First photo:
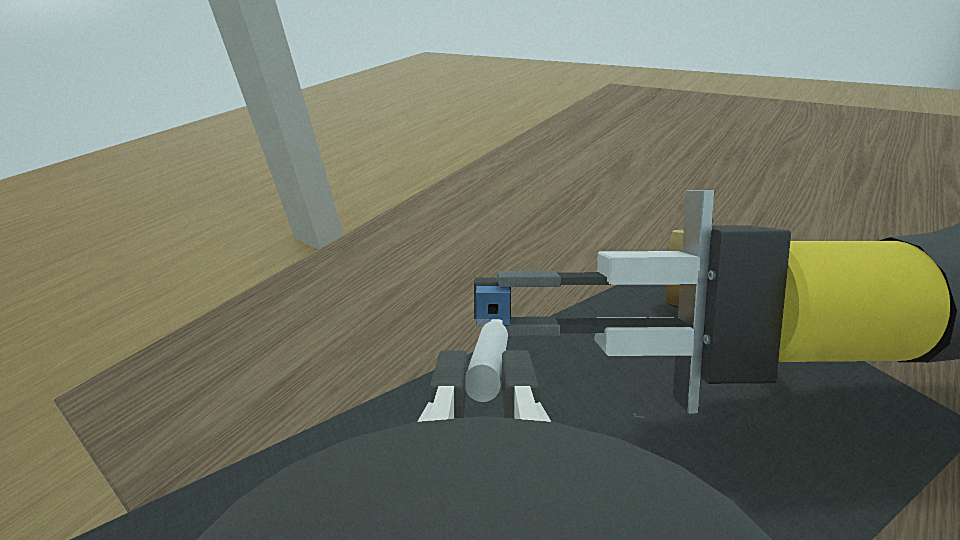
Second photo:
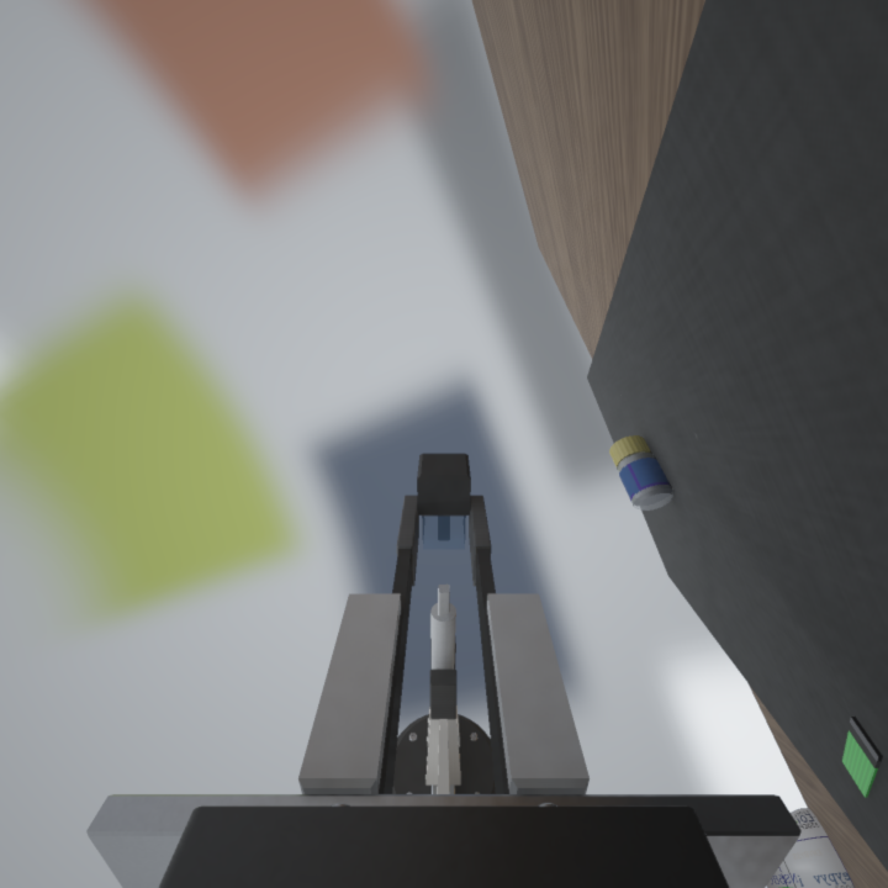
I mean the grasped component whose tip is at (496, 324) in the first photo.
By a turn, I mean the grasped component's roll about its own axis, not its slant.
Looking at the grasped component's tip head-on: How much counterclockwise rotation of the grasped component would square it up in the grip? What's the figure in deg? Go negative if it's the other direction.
-3
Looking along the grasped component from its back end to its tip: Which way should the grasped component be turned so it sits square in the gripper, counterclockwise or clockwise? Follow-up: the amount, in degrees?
Counterclockwise, 3°
